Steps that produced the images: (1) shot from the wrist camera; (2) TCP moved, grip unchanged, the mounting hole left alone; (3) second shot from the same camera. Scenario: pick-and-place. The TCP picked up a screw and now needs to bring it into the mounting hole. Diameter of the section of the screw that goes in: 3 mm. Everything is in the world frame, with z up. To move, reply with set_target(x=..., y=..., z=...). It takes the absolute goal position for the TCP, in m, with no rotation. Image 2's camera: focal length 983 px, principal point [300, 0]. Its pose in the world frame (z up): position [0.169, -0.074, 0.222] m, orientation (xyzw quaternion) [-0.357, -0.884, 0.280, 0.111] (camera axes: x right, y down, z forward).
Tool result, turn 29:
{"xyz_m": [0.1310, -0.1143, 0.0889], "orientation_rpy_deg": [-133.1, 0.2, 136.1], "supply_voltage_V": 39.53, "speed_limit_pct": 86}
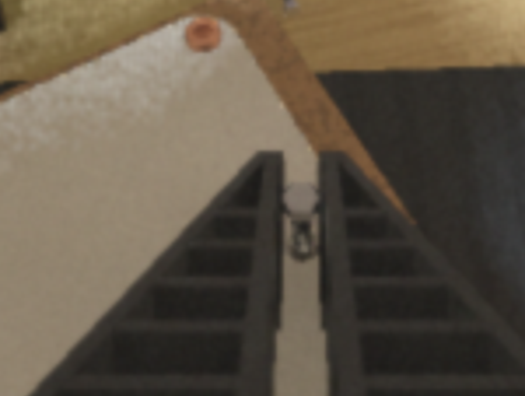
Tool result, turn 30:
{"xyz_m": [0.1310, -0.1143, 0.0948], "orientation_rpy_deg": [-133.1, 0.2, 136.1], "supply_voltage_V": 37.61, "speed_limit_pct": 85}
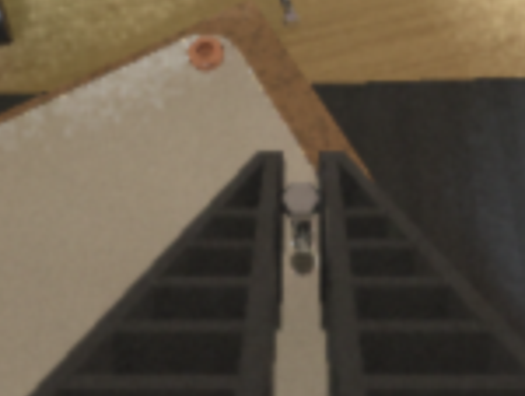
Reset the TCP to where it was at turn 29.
set_target(x=0.1310, y=-0.1143, z=0.0889)
